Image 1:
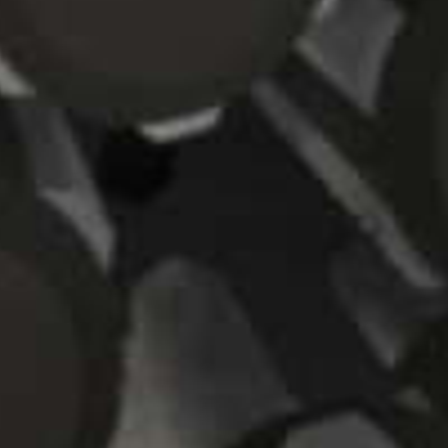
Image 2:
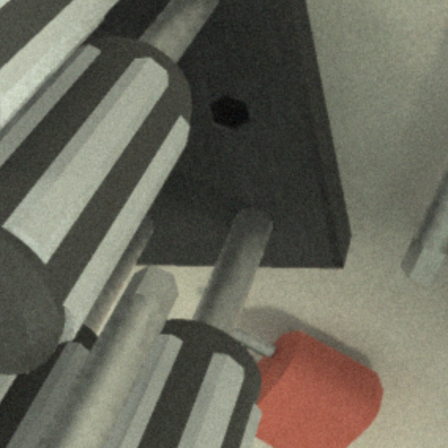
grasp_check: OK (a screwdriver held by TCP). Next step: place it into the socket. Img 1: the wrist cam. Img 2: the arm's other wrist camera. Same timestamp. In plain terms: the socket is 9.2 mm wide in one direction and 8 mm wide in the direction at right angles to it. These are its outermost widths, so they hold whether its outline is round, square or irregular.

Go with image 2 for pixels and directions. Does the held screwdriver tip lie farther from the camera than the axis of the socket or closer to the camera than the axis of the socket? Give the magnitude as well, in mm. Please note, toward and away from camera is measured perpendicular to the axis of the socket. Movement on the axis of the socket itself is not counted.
farther, 4 mm

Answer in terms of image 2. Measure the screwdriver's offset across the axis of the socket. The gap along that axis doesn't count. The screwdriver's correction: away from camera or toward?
Toward the camera.
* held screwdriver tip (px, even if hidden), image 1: (174, 305)
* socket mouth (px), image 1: (137, 162)
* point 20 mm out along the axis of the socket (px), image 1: (159, 202)
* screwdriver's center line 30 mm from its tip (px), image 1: (230, 416)
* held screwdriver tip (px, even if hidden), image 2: (157, 281)
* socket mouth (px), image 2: (228, 113)
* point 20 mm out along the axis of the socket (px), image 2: (208, 151)
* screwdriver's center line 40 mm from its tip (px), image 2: (82, 424)
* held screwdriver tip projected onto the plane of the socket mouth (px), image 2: (233, 131)
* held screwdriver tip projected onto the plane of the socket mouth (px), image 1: (101, 147)

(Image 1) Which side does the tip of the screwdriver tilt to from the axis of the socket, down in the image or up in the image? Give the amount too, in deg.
down, 0.3°
